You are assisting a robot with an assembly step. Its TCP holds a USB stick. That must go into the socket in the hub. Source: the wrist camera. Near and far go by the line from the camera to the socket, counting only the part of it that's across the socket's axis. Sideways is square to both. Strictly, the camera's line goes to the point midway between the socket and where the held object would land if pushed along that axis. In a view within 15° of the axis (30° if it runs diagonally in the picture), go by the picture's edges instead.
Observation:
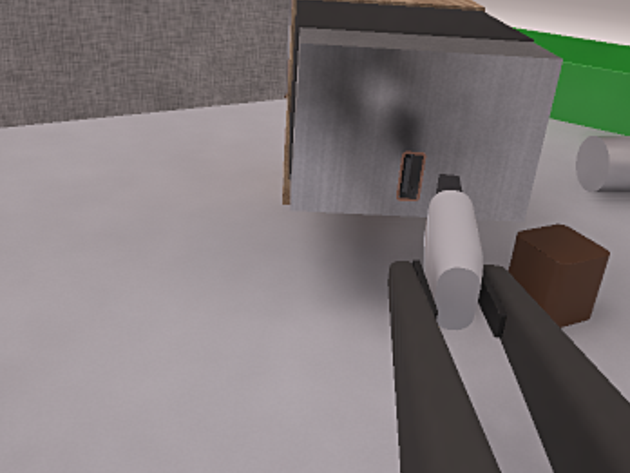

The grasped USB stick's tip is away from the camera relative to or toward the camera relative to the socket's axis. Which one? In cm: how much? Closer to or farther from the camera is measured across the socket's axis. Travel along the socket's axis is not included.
0.1 cm toward

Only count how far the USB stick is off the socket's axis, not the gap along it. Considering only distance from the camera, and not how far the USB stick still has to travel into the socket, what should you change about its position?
Move it farther from the camera

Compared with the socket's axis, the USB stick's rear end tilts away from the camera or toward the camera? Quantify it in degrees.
5.1° toward

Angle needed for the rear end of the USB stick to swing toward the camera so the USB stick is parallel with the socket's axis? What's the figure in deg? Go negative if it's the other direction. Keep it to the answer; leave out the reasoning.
-5.1

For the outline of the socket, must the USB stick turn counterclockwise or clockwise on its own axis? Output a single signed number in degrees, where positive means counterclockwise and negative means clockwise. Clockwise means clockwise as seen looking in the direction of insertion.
0.0

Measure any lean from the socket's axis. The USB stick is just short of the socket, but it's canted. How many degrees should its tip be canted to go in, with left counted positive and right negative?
+8.8°
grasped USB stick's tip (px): [445, 199]
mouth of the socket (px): [410, 176]
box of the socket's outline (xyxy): [398, 153, 423, 199]
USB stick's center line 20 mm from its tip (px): [449, 241]
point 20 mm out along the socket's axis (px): [426, 211]
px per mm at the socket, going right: 4.0
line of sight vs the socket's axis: 25.6°
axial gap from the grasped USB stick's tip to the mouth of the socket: 2.1 cm
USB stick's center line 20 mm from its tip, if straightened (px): [468, 243]
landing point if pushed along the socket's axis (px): [426, 163]
